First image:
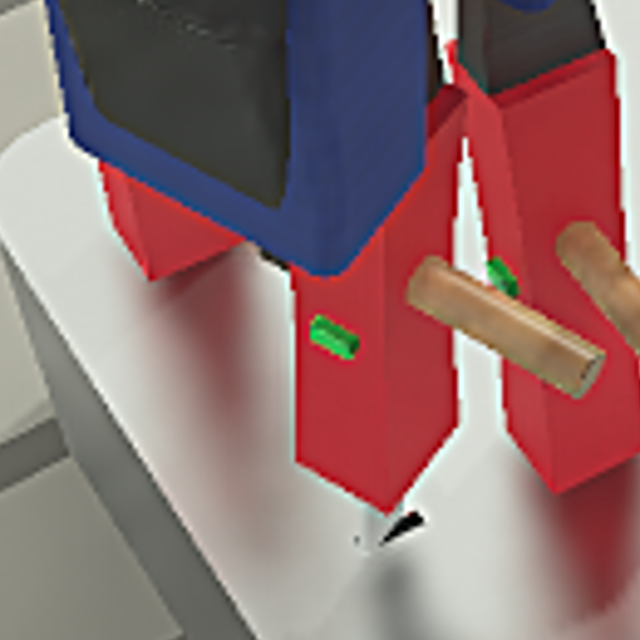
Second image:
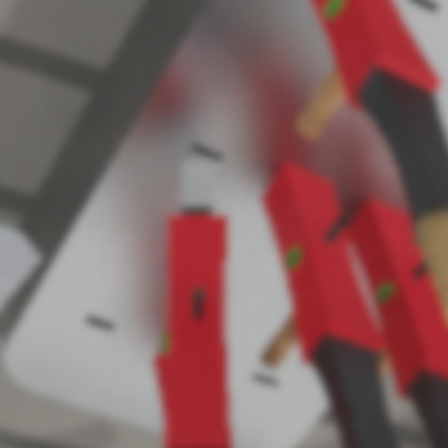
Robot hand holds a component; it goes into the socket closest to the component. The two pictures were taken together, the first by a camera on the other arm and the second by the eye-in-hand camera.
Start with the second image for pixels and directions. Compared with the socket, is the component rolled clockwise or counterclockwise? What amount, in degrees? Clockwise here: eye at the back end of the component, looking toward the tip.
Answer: counterclockwise, 28.0°

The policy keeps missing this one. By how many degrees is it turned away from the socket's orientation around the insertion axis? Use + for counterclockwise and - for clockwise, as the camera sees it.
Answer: 28.0°

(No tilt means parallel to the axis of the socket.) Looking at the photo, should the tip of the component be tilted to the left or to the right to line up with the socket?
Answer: To the left.

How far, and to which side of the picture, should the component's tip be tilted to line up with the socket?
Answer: 8.0° to the left

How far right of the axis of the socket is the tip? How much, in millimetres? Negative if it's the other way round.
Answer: -1.4

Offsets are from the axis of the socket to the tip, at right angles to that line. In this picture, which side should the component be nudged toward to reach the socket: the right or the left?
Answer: It should be nudged toward the right.

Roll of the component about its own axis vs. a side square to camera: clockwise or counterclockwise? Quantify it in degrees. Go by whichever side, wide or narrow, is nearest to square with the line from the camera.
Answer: Hard to tell from this view: probably between 20.0° clockwise and 22.0° counterclockwise. A closer look or another angle would help.

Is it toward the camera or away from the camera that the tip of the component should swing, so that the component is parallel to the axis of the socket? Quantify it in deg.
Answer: away, 11.2°

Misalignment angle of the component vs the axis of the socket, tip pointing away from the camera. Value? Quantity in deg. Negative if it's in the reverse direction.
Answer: -11.2
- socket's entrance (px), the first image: (390, 530)
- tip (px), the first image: (380, 534)
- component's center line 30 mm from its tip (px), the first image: (373, 253)
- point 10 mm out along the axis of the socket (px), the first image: (366, 418)
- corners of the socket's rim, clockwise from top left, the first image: (354, 539), (416, 509), (425, 521), (363, 552)
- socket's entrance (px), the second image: (207, 153)
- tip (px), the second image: (197, 163)
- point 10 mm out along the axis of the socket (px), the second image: (216, 200)
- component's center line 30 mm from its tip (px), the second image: (197, 369)
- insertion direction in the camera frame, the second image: [-0.11, -0.63, 0.77]
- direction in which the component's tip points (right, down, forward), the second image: [0.00, -0.78, 0.62]
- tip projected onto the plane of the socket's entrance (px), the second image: (196, 157)
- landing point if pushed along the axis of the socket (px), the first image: (384, 549)

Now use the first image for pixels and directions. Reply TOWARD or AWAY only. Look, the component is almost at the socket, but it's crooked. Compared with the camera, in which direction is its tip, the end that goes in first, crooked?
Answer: AWAY

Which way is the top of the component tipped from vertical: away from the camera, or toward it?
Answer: toward
